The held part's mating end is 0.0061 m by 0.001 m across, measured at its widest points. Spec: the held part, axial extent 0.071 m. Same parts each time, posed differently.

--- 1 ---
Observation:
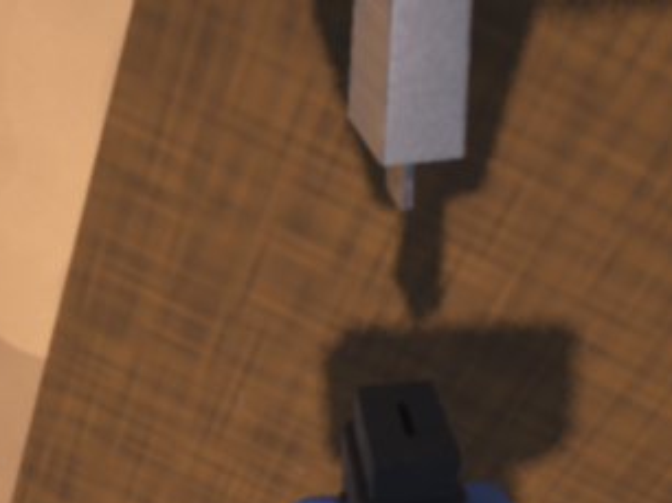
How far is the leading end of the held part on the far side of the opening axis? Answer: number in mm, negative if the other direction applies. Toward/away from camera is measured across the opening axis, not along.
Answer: -3

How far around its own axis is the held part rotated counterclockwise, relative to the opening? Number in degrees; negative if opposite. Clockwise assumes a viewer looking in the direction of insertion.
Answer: 3.3

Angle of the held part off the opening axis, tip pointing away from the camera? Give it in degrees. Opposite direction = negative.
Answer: -2.2
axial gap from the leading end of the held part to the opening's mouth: 27 mm

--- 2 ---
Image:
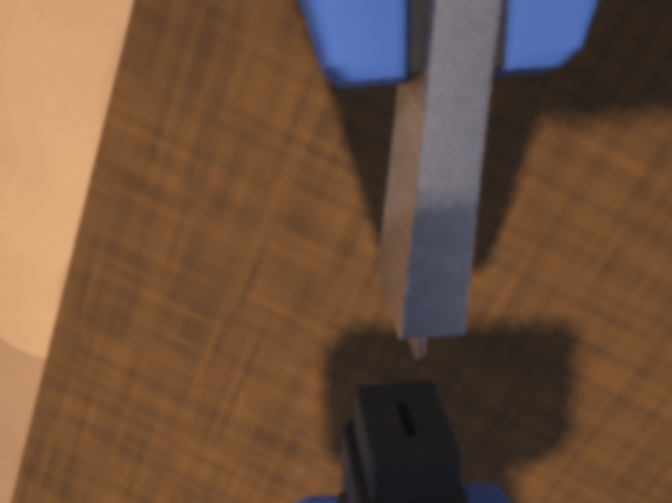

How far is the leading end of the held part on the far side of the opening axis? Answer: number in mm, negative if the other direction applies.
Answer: 0

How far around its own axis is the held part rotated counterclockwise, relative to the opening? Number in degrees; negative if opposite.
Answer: 0.0

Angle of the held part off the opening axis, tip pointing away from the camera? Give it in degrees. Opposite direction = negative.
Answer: 0.0
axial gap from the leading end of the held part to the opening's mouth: 10 mm

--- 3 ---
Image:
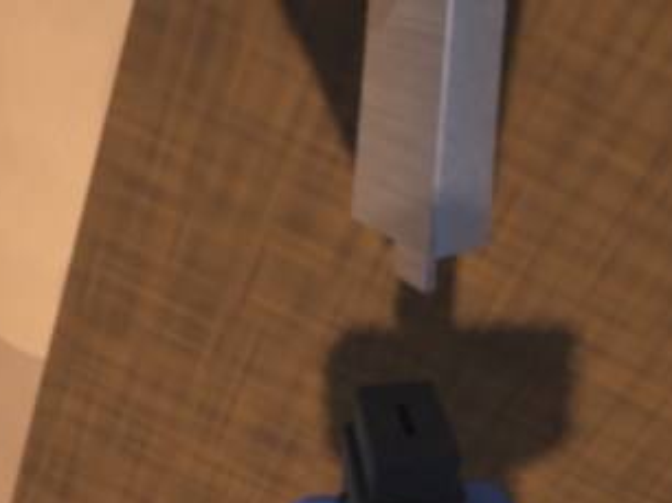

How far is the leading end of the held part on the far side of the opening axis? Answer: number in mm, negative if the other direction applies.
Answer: -2

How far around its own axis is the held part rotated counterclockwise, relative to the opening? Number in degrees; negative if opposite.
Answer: 23.0

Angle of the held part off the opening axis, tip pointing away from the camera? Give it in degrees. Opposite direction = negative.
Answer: -4.7
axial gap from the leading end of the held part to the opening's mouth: 18 mm

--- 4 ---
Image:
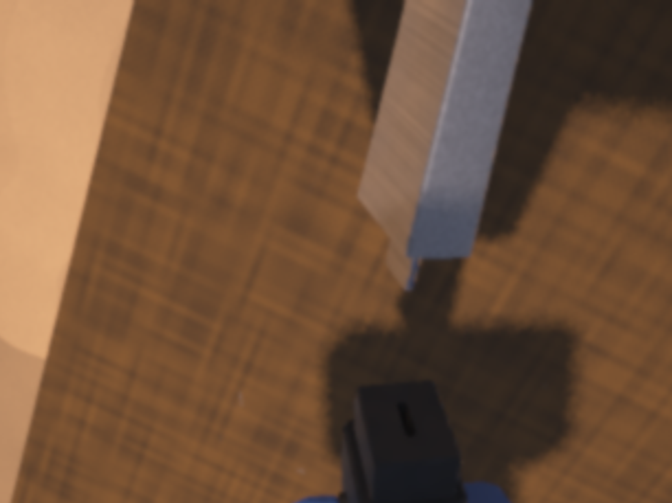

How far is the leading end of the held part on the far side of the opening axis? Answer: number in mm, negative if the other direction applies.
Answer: -1

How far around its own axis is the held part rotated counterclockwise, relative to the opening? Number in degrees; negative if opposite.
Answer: 10.2

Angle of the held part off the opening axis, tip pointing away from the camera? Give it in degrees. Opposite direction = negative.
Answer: -3.5
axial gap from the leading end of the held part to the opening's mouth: 19 mm

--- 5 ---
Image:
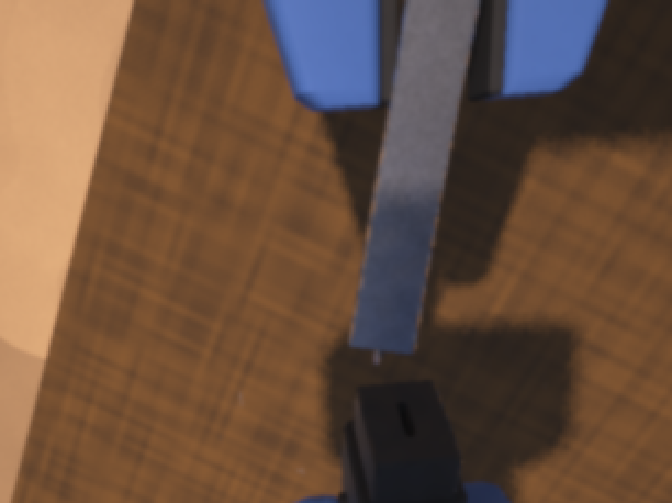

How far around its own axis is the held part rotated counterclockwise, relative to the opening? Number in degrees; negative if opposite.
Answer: -13.4

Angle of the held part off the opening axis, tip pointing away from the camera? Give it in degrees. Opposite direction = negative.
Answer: 6.7
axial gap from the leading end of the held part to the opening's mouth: 10 mm

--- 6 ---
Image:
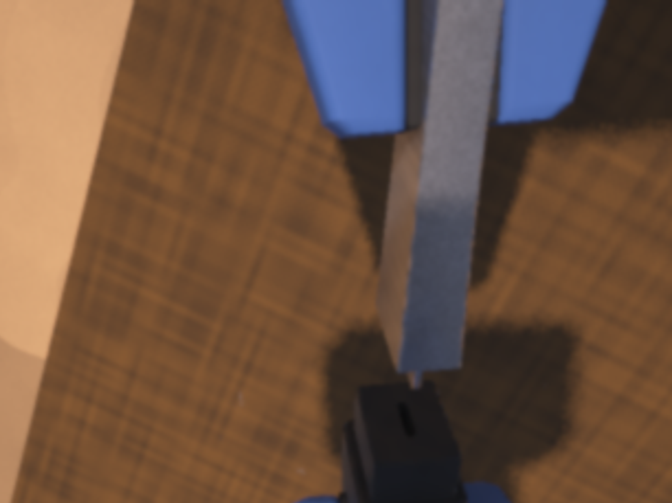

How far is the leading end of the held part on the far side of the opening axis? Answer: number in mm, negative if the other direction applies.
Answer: 0

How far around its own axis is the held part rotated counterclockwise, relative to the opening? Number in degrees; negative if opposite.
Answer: 0.0

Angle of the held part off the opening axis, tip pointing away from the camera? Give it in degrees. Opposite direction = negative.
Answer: 0.3

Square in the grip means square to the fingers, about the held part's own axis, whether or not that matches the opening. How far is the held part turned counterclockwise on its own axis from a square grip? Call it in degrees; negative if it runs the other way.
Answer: -1.1
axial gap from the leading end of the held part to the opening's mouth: 7 mm

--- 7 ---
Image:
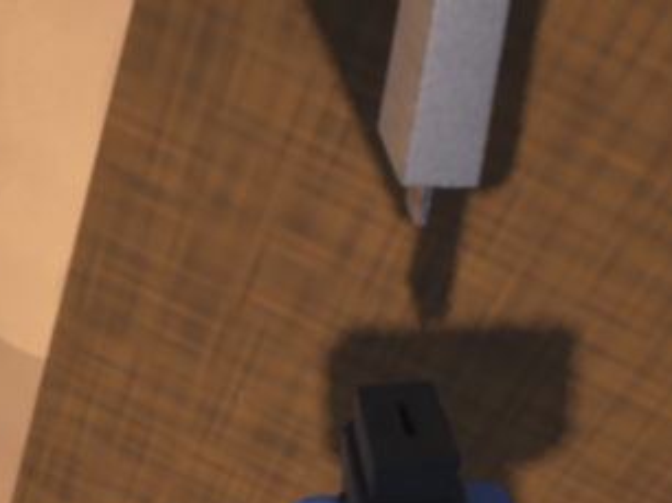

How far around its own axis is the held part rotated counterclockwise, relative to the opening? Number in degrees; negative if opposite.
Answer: -1.4

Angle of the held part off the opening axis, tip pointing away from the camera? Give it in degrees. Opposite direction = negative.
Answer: -1.0
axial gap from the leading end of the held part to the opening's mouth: 25 mm

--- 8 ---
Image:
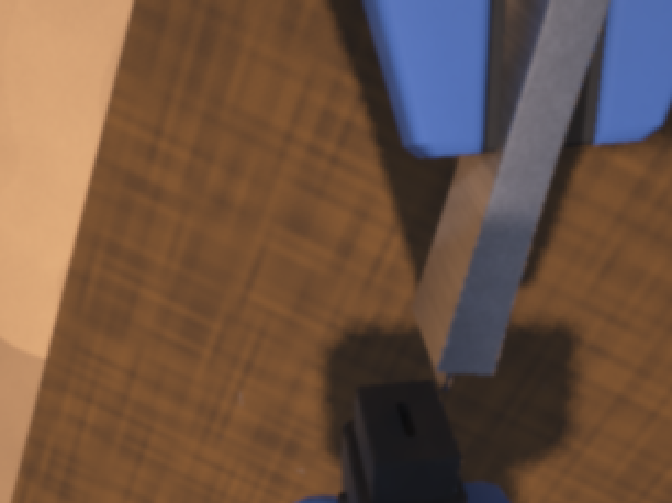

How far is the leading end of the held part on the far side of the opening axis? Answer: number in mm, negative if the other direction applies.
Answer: 5

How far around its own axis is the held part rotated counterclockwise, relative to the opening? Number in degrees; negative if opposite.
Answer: 0.1

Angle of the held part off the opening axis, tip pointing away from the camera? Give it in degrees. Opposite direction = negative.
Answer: -2.1

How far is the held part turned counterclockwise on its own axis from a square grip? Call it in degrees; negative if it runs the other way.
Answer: 0.0
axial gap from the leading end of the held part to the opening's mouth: 3 mm
